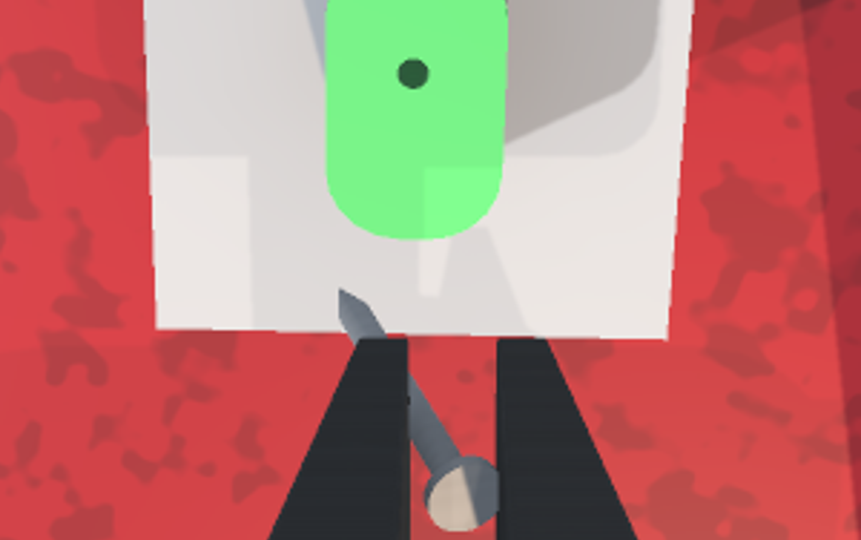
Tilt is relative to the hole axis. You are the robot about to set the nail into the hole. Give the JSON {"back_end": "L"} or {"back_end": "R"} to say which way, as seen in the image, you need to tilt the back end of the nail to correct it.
{"back_end": "L"}

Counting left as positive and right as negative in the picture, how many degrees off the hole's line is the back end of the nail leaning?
-19.6°

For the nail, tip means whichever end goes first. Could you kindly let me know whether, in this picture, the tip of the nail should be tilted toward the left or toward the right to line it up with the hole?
The tip should be tilted toward the right.

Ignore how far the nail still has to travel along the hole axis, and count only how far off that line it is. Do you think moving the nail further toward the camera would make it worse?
No

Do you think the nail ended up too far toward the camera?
No

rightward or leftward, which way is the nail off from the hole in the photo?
leftward

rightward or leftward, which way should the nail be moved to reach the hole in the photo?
rightward

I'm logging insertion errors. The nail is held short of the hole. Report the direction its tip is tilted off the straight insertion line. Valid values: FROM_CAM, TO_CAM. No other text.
TO_CAM

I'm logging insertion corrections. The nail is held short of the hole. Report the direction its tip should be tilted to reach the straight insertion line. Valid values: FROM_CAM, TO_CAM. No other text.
FROM_CAM

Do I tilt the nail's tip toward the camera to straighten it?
No.
